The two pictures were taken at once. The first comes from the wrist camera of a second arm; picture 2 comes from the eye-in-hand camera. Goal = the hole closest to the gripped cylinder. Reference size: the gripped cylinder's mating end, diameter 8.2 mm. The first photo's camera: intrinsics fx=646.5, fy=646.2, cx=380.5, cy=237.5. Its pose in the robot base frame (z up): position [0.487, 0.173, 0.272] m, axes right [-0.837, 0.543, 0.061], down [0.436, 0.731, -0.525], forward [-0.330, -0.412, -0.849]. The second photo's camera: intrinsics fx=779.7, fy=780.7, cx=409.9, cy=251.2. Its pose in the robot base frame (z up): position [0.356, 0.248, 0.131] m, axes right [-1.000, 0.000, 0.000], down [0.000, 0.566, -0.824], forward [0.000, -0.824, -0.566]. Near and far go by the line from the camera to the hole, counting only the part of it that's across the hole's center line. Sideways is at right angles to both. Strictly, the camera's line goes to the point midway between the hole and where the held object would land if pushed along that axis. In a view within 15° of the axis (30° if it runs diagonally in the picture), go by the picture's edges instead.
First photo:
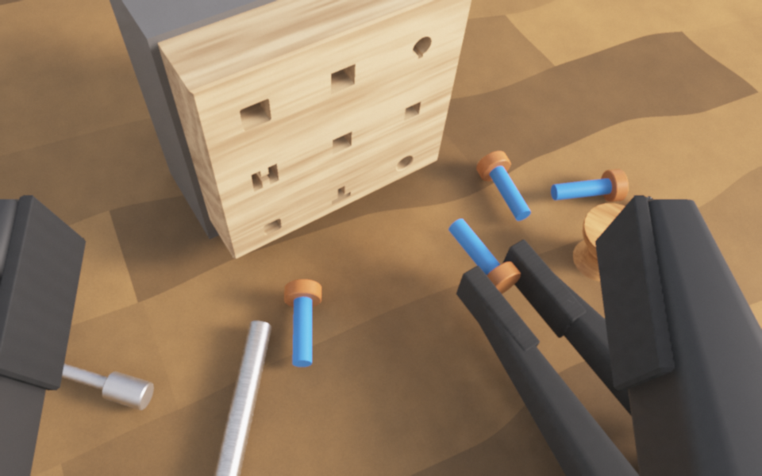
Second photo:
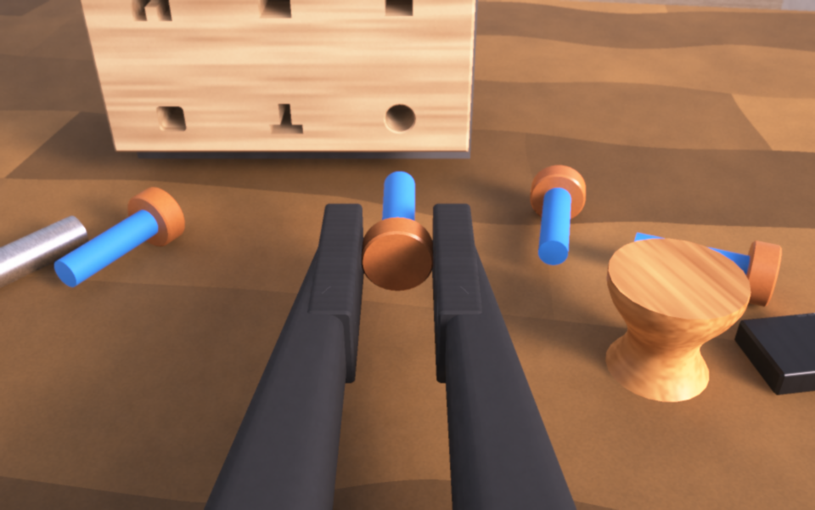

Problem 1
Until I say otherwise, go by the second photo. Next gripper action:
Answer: It's lined up and straight, so slide it straight in.
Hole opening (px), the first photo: [404, 163]
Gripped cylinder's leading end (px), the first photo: [455, 225]
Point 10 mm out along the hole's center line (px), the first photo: [416, 177]
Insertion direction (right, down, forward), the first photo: [-0.54, -0.73, 0.41]
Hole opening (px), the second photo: [399, 118]
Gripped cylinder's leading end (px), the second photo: [399, 185]
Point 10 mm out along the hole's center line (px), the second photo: [399, 133]
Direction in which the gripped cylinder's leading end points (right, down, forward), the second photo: [0.00, -0.56, 0.83]
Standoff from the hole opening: 41.1 mm
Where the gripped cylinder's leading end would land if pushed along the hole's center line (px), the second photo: [400, 119]
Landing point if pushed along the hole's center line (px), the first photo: [405, 163]
